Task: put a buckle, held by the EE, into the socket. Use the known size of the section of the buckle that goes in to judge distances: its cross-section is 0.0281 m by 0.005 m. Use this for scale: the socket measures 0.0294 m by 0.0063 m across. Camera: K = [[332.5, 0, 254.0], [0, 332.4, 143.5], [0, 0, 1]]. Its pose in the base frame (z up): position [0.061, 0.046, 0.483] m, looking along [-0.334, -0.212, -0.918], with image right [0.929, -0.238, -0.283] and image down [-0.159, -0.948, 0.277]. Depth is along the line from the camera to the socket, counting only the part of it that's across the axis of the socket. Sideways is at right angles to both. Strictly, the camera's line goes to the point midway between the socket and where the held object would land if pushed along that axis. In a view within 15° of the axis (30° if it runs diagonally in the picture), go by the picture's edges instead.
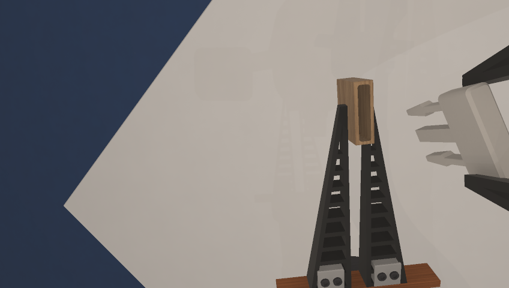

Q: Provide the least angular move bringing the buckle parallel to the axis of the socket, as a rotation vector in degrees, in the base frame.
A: [12, -2, -4]
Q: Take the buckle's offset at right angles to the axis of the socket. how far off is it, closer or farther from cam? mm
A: farther, 19.5 mm
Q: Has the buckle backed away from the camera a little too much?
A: Yes
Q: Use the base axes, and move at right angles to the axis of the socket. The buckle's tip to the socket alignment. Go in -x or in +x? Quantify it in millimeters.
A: -x, 15.7 mm
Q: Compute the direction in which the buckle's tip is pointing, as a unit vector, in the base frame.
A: [-0.33, -0.19, -0.92]
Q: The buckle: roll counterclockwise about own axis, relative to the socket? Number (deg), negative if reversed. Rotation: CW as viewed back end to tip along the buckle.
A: 17.1
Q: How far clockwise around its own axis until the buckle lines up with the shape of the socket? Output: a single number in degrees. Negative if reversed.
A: 17.1
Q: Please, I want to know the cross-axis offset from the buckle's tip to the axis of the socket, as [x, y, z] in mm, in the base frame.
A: [-15.7, 10.2, 5.3]
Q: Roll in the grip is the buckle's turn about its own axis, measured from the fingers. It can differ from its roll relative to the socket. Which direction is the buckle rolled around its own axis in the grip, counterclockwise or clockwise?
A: Counterclockwise
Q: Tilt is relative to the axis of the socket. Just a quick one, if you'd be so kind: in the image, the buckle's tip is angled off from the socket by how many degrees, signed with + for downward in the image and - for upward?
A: +11.2°
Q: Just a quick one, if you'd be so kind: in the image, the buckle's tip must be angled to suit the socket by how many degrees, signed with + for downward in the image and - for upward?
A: -11.2°
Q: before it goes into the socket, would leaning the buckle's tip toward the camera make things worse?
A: no
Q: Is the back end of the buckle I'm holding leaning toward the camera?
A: Yes.
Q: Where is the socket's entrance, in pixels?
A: [364, 113]
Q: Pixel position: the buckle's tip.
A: [422, 133]
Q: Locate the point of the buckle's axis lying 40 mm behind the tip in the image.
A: [483, 132]
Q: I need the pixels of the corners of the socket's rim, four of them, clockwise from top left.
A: [357, 85], [369, 83], [371, 140], [359, 141]
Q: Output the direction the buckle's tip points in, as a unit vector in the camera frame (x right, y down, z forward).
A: [0.00, -0.02, 1.00]
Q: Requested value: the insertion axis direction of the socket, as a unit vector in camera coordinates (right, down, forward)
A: [-0.02, -0.23, 0.97]
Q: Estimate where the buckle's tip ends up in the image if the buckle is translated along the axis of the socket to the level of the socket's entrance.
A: [399, 124]
